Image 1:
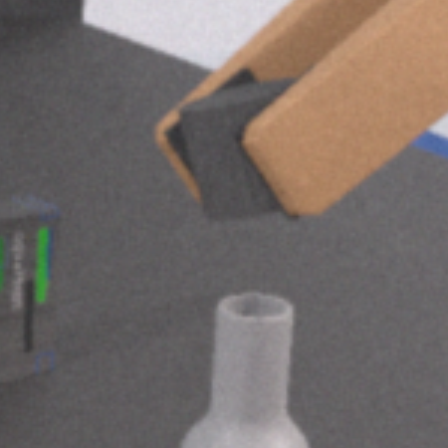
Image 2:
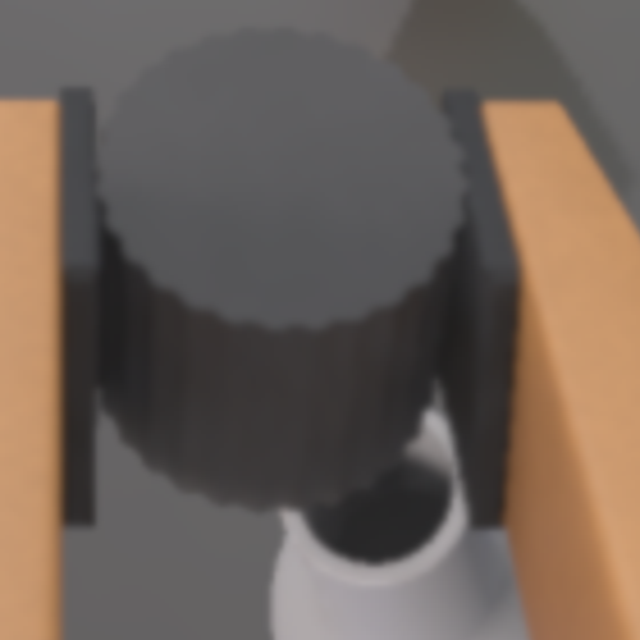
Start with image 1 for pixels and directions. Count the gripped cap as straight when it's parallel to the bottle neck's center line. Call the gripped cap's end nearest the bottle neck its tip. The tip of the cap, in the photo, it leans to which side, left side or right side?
right
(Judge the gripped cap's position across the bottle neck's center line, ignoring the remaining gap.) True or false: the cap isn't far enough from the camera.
True
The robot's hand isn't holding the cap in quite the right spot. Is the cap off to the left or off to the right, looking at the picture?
It's off to the right.
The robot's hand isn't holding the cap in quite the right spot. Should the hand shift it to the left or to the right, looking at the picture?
It should shift it to the left.
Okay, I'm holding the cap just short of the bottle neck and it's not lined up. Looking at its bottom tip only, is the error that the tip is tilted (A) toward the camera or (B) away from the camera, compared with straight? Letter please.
A
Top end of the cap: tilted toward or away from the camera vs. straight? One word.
away
